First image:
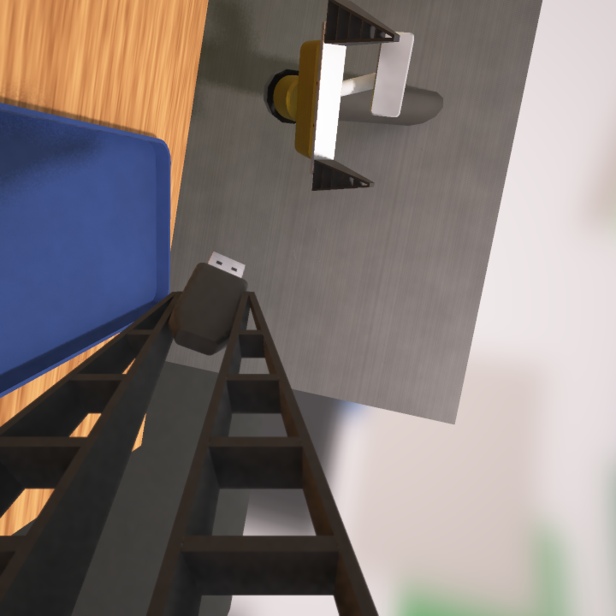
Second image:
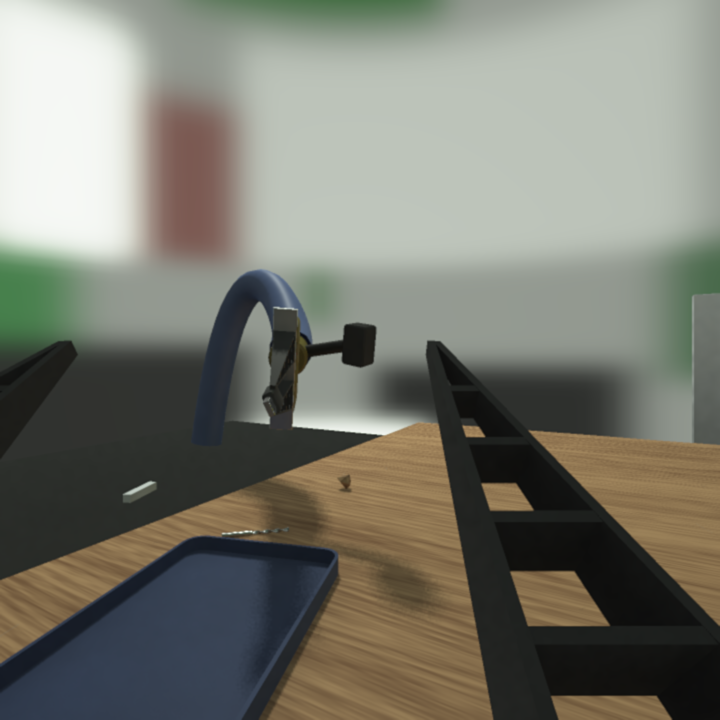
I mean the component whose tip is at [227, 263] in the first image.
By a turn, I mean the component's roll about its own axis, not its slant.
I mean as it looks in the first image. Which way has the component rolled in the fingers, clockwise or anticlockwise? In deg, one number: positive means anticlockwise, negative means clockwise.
-27

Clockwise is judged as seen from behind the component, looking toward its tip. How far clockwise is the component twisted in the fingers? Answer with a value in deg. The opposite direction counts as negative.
27

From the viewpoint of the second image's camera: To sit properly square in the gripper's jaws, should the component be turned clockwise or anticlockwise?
clockwise

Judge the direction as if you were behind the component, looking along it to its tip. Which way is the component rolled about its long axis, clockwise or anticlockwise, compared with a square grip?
clockwise
